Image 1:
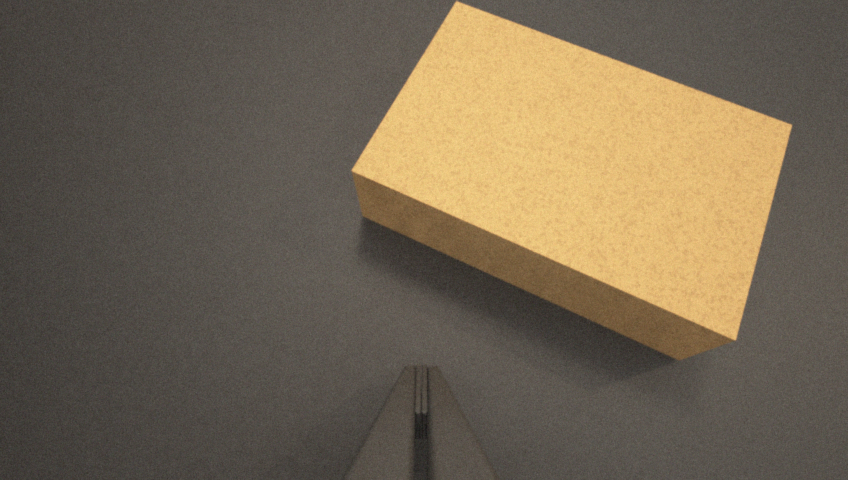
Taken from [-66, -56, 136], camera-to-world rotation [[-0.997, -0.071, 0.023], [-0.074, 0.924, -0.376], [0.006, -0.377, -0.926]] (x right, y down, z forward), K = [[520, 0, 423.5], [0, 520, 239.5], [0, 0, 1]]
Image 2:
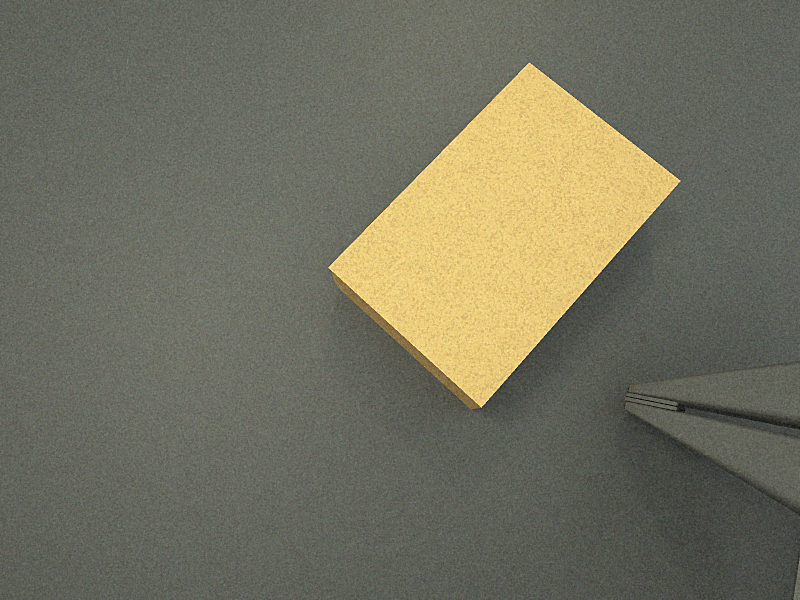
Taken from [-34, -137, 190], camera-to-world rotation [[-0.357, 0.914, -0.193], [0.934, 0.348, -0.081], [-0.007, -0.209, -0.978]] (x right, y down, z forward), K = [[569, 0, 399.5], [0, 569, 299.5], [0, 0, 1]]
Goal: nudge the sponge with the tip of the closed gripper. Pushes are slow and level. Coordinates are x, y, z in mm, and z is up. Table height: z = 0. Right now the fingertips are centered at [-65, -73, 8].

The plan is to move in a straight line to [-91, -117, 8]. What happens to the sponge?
It slides along with almost no turn.

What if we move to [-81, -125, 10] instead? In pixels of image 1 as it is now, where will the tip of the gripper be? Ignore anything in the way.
[494, 185]
